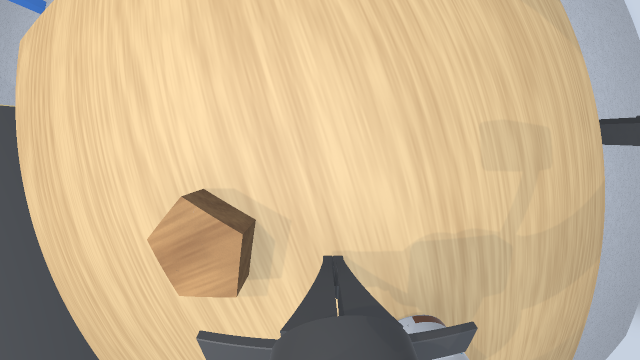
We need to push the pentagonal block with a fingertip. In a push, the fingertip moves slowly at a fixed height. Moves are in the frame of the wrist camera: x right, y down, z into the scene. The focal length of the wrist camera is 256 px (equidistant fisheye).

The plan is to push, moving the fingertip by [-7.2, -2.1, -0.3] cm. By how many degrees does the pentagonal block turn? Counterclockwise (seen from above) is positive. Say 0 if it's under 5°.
13

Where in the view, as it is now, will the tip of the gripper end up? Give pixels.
[226, 229]

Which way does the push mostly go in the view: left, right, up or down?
left

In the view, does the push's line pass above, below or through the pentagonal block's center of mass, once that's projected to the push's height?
Above it
